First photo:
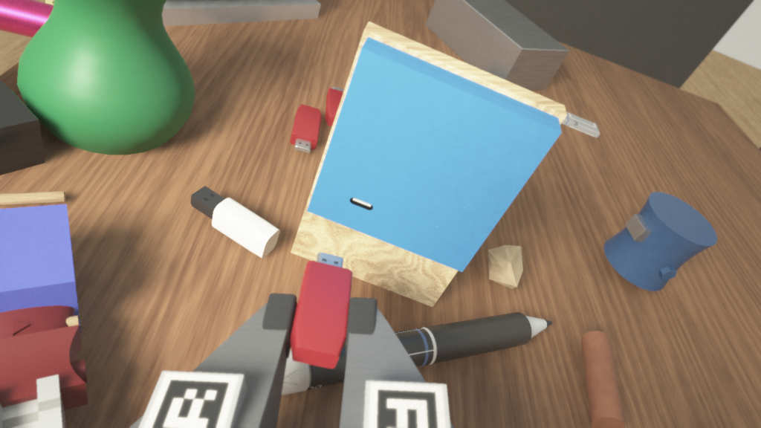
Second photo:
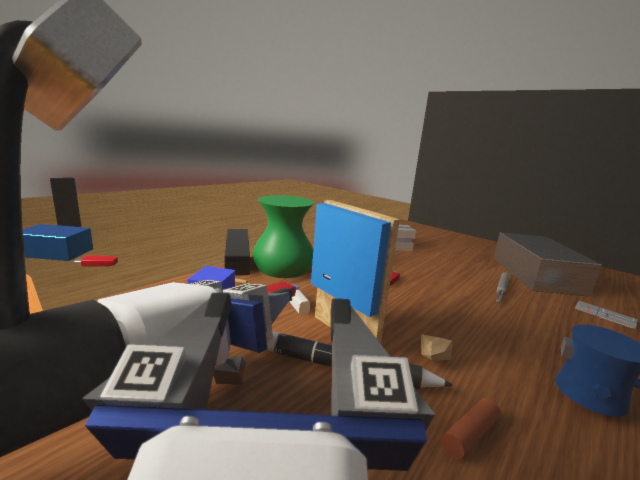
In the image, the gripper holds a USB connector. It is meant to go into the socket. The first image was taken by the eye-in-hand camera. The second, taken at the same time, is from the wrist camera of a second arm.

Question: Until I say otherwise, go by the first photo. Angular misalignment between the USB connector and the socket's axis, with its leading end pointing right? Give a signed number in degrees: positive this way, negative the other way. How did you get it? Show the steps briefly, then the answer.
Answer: Leading end at (330, 256)
30 mm back along its center line: (319, 334)
If it were straight, that would be at (300, 335)
The difference has a component of 16.9 px right
At about 3.8 px/mm, that's 16.9 / 3.8 = 4.4 mm
Its back end leans asin(4.4 / 30) = 8° that way, so its leading end points left
Final answer: -8
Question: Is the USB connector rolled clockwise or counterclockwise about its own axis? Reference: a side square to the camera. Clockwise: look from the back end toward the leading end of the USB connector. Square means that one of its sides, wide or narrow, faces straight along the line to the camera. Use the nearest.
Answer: clockwise
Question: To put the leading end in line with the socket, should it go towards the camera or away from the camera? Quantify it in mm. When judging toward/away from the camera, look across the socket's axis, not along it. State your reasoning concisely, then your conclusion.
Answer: The first photo: leading end at (330, 256), socket at (361, 204)
The second photo: leading end at (296, 286), socket at (326, 276)
Let g be the gap along the axis, d the offset away from the first photo's camera, and s the offset to the right in the first photo
s ≈ -3.6 mm
In the first photo it looks 18.6 mm out along the axis: 0.64 g + 0.76 d + 0.01 s = 18.6
In the second photo it looks 0.4 mm across the axis (down is positive): 0.87 d + 0.49 s = 0.4
Solving: g = 26.2 mm, d = 2.5 mm
Final answer: 2.5 mm towards
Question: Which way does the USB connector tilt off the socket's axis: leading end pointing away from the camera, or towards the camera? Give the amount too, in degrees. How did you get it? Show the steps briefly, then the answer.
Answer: Leading end at (330, 256)
30 mm back along its center line: (319, 334)
If it were straight, that would be at (300, 335)
The difference has a component of 5.0 px towards the camera
At about 2.2 px/mm, that's 5.0 / 2.2 = 2.3 mm
Its back end leans asin(2.3 / 30) = 4° that way, so its leading end points away from the camera
Final answer: 4 degrees away
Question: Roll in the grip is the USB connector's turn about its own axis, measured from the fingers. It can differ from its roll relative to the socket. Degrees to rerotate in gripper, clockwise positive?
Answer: -15°
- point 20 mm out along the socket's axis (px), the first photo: (348, 242)
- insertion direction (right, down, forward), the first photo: [0.18, -0.62, 0.76]
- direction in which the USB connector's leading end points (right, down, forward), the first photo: [0.02, -0.61, 0.79]
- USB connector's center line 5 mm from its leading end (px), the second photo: (291, 287)
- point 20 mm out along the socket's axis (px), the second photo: (306, 282)
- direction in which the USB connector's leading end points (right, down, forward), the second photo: [0.63, -0.11, 0.77]
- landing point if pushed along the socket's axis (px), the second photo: (323, 278)
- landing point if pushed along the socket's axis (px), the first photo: (349, 205)
